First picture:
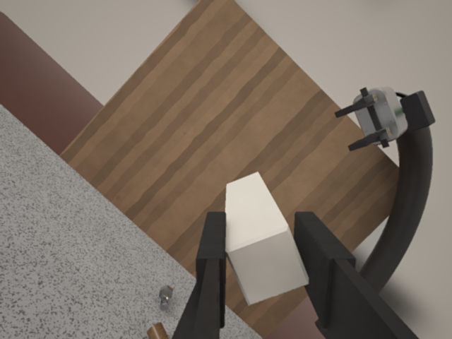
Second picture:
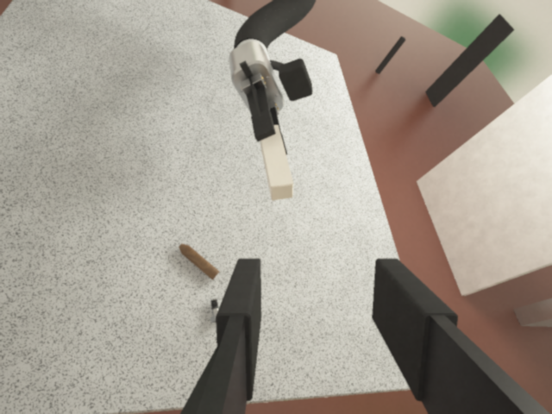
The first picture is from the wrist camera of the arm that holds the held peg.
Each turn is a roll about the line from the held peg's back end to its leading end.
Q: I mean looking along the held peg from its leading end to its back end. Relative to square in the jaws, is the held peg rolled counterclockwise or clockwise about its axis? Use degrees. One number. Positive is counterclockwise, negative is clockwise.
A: -22
